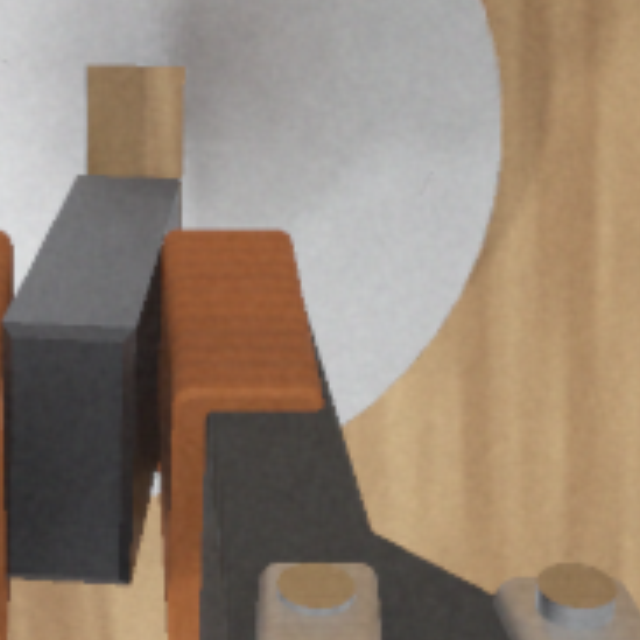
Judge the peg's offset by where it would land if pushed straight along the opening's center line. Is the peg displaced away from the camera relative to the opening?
Yes
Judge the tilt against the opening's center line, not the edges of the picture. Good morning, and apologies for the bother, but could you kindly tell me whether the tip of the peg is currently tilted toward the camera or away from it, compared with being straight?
Away
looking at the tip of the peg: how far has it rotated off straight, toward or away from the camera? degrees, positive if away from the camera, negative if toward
+6°
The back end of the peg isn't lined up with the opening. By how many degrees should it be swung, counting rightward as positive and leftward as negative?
+4°
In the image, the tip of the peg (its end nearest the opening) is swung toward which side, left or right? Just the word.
right
